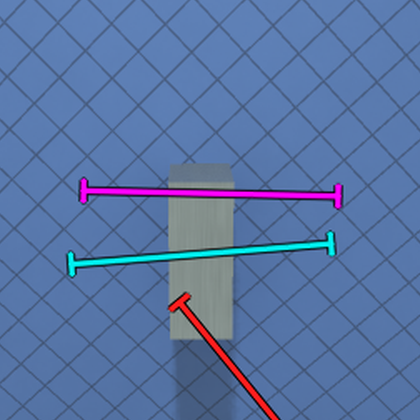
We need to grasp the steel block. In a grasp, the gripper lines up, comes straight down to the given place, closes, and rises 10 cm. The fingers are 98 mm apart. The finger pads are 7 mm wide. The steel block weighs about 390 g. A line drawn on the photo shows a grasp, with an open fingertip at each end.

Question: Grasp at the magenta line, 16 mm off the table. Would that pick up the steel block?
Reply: Yes
